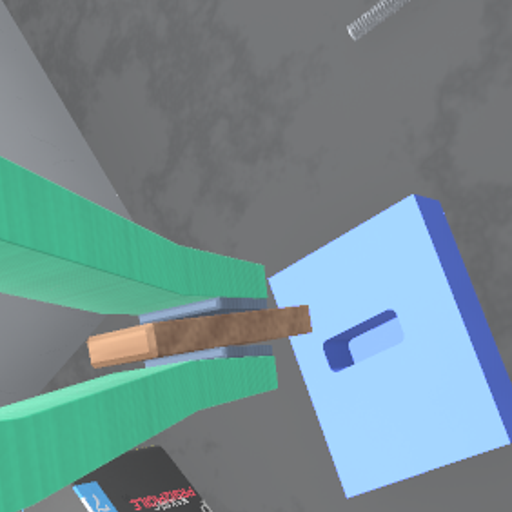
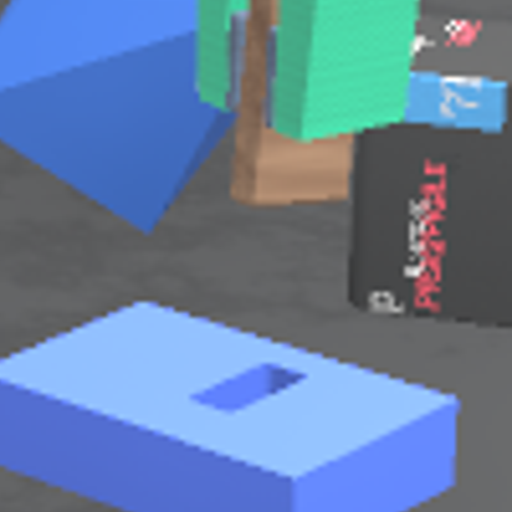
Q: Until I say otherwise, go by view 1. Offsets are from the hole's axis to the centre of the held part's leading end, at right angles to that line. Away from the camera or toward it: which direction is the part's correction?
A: Toward the camera.

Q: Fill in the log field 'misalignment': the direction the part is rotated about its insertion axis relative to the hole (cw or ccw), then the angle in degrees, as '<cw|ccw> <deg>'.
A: cw 15

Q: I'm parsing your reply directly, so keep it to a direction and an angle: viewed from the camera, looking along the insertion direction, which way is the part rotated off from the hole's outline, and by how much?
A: clockwise 15°

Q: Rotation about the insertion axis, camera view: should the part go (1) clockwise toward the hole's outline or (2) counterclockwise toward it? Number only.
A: 2

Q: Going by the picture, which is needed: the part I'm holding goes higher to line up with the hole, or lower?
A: lower

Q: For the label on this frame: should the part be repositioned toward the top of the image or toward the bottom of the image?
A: Bottom

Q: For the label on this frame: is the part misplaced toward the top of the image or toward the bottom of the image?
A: Top

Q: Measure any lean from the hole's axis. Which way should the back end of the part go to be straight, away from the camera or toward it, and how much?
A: Toward the camera, 6 degrees.

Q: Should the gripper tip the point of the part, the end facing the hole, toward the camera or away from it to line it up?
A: Away from it

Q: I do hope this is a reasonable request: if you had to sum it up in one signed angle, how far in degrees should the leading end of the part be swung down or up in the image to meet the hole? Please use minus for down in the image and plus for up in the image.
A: -5°

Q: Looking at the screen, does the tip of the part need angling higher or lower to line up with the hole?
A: Lower
